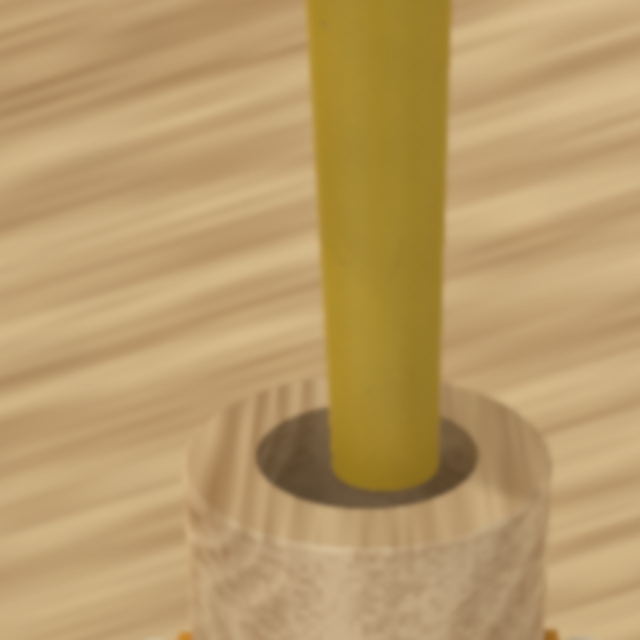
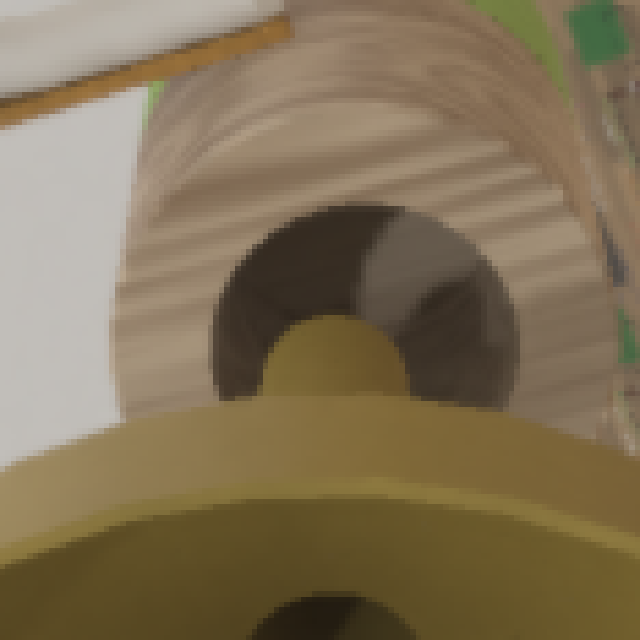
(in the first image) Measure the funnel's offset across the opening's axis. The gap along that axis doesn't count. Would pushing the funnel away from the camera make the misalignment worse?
No

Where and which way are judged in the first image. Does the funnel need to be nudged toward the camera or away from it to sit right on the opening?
Away from it

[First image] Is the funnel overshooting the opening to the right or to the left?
right
